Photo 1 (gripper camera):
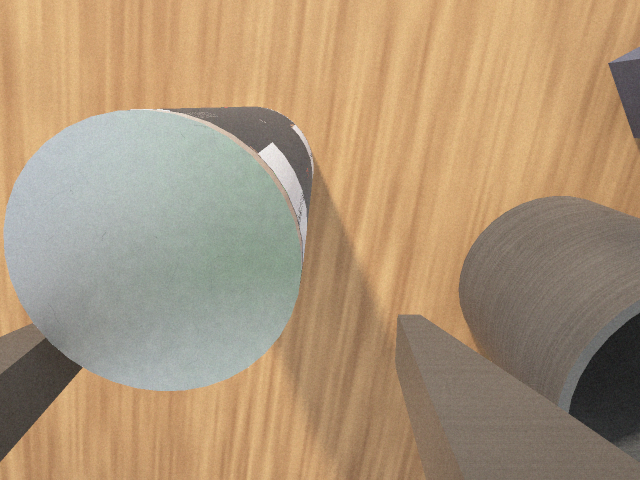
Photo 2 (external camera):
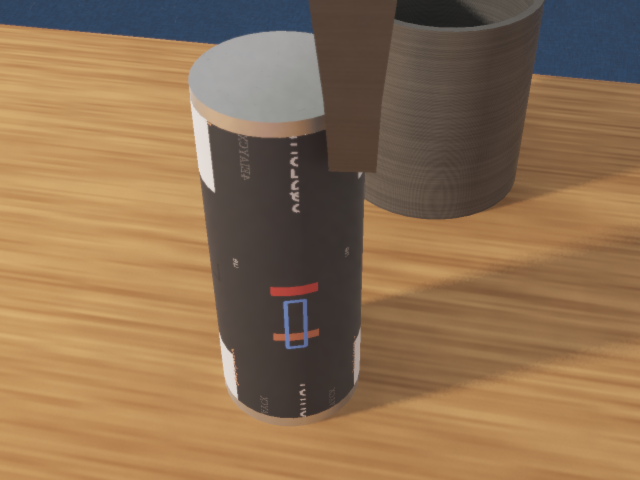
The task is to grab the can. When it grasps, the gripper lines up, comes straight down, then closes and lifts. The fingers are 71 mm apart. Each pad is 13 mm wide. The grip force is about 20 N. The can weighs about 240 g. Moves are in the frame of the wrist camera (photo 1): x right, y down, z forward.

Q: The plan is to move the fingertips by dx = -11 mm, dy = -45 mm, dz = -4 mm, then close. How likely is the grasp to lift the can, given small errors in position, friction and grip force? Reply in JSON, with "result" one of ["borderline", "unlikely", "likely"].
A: {"result": "borderline"}

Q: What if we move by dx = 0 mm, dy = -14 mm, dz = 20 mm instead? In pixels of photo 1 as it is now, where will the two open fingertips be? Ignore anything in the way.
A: (120, 270) and (383, 270)

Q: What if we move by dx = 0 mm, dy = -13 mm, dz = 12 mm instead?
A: (106, 278) and (388, 278)

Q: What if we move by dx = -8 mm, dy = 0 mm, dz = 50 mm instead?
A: (135, 306) and (347, 306)

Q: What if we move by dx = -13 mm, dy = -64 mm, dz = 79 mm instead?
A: (153, 136) and (331, 136)

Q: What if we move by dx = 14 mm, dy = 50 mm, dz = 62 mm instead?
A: (209, 441) and (405, 441)

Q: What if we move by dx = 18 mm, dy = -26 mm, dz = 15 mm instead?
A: (181, 227) and (457, 226)
